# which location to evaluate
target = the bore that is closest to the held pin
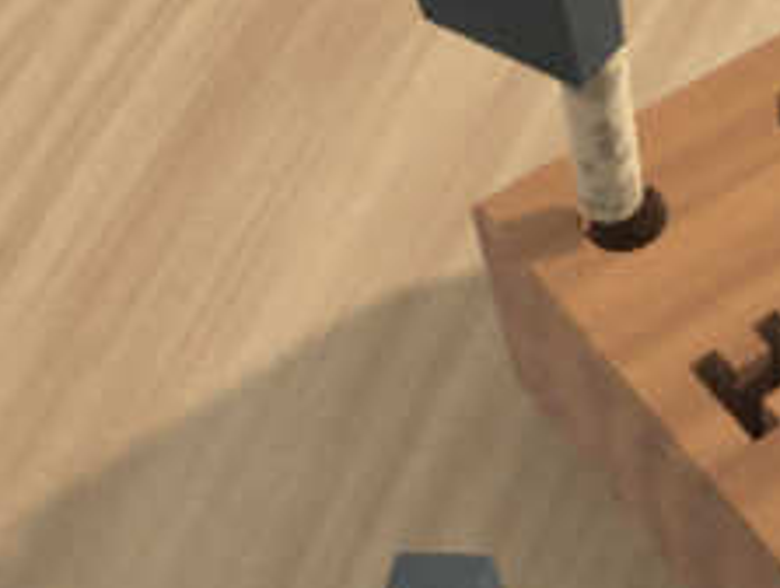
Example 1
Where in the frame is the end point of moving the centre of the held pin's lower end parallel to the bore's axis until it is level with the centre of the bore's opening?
(613, 215)
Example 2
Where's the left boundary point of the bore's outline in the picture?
(580, 222)
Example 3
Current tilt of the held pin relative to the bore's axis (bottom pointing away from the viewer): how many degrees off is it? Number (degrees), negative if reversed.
0
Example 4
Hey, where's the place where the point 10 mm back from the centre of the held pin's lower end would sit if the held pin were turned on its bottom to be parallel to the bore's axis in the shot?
(599, 122)
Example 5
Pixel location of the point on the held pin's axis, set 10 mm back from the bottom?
(600, 122)
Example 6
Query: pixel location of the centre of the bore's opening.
(623, 216)
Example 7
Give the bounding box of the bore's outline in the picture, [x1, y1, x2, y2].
[580, 182, 666, 250]
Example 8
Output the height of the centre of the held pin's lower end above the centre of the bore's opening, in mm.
2.0 mm
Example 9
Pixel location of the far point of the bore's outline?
(618, 183)
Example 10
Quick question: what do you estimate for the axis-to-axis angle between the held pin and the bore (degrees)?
0°
